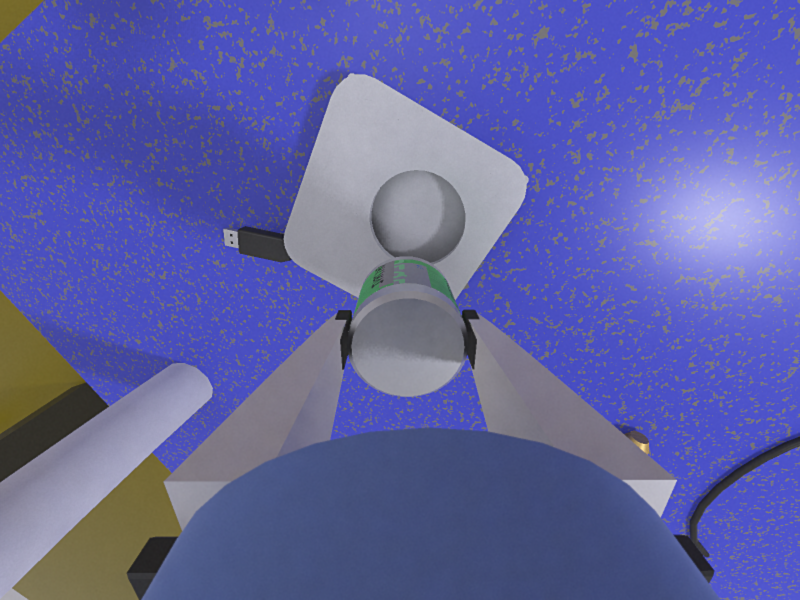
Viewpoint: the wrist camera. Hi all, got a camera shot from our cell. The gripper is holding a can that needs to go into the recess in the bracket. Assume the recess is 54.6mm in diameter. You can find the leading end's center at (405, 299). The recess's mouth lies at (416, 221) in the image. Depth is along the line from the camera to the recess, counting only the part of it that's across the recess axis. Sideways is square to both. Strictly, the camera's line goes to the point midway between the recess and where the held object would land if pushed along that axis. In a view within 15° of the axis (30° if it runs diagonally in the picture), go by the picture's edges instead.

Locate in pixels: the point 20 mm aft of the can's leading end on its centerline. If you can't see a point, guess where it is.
(406, 316)

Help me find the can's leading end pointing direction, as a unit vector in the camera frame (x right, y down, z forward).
[0.00, -0.38, 0.92]

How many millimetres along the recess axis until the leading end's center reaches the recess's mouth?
Unclear when looking along the axis: about 28 to 49 mm. A look from the side would settle it.

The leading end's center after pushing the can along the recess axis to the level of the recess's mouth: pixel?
(415, 270)

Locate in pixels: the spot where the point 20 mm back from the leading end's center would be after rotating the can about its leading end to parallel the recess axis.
(398, 318)

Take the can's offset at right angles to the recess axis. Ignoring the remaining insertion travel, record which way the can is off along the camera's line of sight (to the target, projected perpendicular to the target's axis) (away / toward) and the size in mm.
Away, 28 mm

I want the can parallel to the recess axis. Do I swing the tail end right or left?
Left

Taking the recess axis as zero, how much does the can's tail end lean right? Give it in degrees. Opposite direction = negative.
+8

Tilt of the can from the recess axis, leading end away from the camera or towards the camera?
Away

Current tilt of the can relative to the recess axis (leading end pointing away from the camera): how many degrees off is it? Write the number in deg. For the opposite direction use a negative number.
+7
